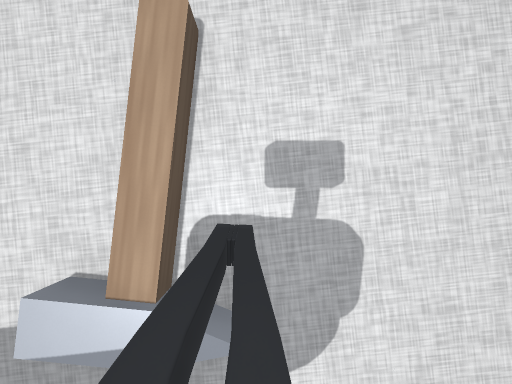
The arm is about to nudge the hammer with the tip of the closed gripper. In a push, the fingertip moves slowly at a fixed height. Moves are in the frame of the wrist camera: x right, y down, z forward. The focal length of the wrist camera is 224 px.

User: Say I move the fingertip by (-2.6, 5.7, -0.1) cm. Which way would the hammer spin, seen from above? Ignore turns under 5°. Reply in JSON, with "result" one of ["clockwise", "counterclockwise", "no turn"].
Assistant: {"result": "clockwise"}

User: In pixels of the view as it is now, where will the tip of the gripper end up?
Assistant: (183, 346)

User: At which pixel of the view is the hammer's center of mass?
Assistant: (130, 305)

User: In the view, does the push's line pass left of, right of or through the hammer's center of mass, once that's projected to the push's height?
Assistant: Right of it

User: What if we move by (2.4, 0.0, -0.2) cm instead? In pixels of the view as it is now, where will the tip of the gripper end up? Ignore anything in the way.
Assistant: (280, 237)

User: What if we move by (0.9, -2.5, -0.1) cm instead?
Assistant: (251, 189)
